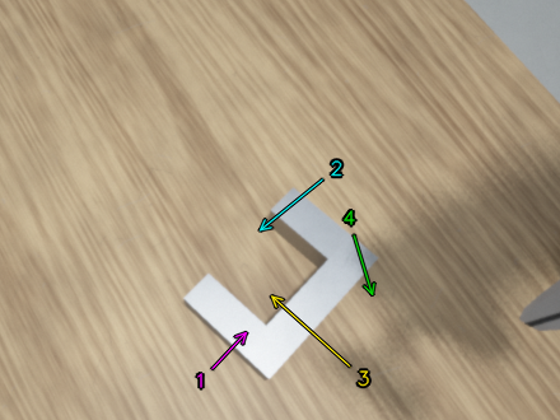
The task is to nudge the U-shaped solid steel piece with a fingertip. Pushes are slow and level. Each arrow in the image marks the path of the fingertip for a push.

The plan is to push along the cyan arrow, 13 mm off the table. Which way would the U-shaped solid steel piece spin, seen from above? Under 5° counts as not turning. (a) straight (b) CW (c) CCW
c

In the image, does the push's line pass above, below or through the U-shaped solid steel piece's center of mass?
Above it

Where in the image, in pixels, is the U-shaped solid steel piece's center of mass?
(287, 290)
